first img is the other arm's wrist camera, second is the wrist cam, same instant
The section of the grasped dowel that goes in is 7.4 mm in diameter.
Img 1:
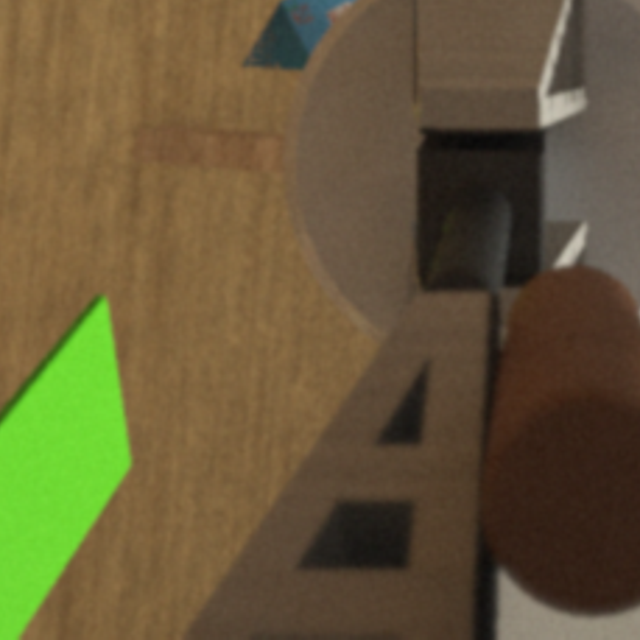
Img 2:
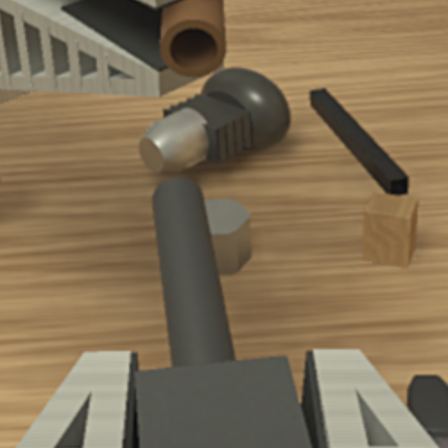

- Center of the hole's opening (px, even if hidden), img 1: (574, 334)
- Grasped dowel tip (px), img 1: (459, 306)
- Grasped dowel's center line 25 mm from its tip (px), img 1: (475, 238)
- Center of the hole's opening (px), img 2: (193, 49)
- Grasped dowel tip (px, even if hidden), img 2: (177, 196)
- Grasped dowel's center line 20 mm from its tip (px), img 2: (193, 298)
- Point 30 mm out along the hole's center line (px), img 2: (193, 163)
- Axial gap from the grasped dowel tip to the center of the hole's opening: 24.1 mm
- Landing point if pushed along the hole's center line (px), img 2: (179, 103)
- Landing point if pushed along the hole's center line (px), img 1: (438, 367)

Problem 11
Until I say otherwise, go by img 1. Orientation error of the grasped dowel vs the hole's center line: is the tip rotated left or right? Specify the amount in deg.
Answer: Left, 0.3°

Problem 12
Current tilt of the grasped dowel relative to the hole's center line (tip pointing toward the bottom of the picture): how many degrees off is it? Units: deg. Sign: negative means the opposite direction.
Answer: 6.7

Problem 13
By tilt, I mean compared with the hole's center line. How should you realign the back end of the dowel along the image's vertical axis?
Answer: Tilt it down

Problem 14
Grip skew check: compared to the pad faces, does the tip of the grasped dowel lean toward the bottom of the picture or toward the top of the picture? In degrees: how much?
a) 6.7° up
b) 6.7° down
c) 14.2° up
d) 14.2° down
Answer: b

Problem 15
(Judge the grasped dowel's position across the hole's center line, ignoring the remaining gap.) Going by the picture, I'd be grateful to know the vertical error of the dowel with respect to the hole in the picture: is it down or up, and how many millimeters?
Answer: Down, 2.4 mm

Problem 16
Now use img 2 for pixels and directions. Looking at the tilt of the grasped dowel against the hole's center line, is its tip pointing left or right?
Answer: Left
